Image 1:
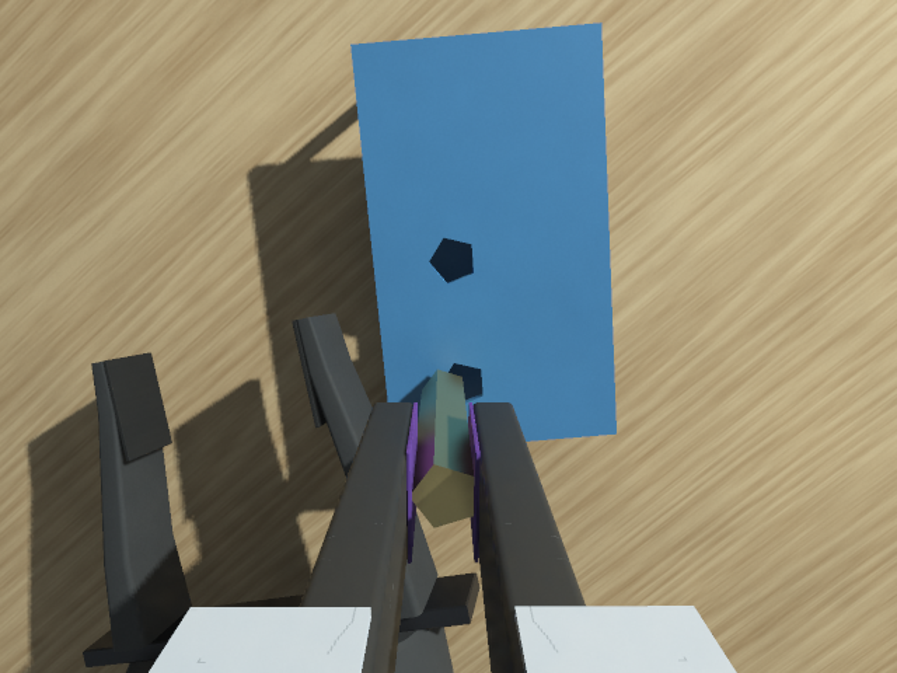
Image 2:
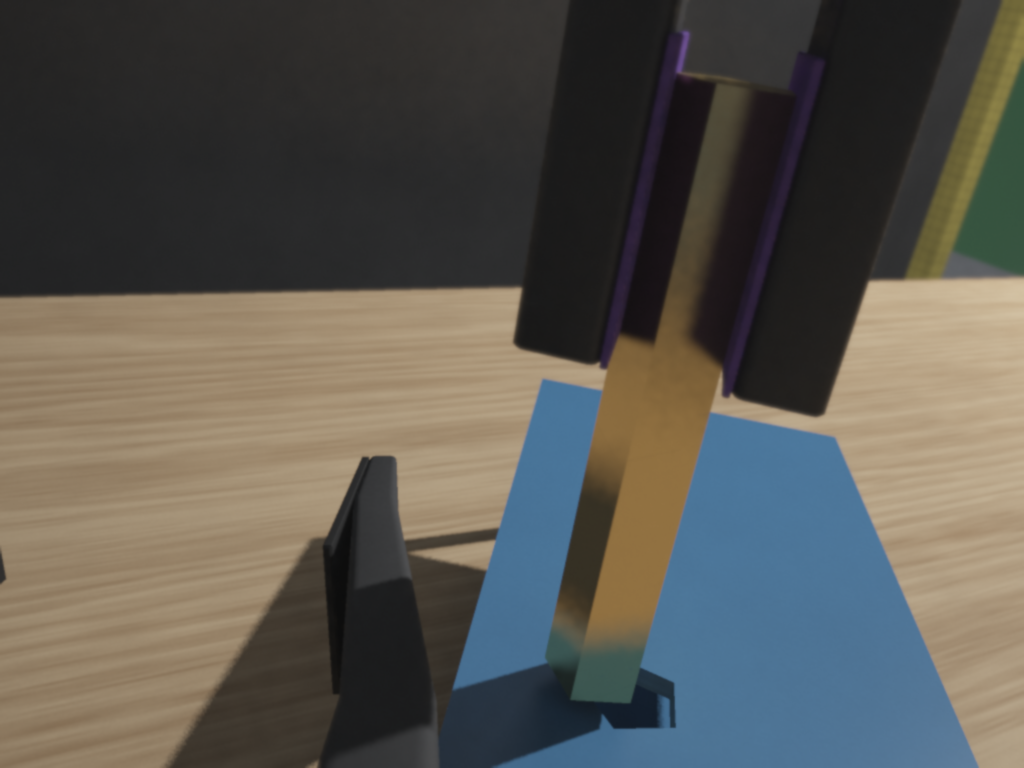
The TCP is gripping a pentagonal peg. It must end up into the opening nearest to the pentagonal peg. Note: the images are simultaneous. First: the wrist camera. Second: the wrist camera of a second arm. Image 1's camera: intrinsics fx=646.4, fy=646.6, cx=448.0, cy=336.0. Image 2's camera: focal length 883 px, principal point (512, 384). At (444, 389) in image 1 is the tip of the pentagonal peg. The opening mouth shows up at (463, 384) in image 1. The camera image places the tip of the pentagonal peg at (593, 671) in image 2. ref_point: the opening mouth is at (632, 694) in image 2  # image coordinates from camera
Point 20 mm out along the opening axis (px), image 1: (465, 401)
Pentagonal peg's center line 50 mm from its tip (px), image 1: (444, 444)
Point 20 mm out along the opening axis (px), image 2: (663, 580)
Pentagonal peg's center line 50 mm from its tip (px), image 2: (674, 342)
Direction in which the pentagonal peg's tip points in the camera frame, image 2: [-0.15, 0.90, 0.41]
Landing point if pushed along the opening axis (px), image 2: (589, 687)
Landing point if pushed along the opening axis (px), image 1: (444, 387)
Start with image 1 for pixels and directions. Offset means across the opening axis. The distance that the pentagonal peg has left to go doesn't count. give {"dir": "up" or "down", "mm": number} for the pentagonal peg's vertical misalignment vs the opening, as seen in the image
{"dir": "down", "mm": 1}
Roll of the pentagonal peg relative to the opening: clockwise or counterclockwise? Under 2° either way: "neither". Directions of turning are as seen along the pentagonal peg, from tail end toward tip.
Clockwise
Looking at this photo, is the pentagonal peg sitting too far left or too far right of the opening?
It's sitting too far left.
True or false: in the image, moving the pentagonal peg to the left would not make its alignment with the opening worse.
False
